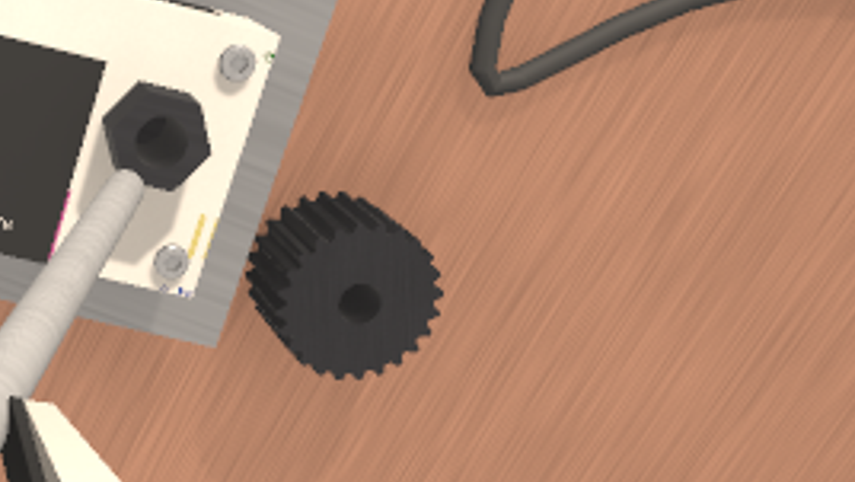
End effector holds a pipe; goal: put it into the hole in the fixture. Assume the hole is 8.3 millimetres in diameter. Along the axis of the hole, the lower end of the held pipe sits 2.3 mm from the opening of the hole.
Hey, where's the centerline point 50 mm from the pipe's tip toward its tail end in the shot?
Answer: x=72, y=271
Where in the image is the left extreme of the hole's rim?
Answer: x=135, y=142
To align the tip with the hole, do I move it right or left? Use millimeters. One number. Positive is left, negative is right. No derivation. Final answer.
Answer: -5.8
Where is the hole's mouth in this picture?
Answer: x=161, y=142
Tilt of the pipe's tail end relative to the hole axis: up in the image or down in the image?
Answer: Up
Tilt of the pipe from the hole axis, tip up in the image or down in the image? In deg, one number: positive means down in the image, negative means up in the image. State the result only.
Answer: 3
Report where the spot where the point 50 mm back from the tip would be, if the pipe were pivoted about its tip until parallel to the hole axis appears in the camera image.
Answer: x=197, y=296
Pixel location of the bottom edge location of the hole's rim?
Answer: x=159, y=168
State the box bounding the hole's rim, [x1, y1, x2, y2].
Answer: [135, 116, 188, 168]
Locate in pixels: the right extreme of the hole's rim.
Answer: x=188, y=142
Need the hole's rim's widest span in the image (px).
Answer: 55 px
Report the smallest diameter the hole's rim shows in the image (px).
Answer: 51 px
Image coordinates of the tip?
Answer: x=124, y=189
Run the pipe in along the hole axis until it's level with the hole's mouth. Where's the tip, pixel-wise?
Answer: x=121, y=185
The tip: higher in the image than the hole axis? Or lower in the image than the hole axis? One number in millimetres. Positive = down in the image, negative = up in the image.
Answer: 6.8
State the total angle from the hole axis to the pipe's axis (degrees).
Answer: 18 degrees
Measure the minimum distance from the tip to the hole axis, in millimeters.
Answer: 8.9 mm
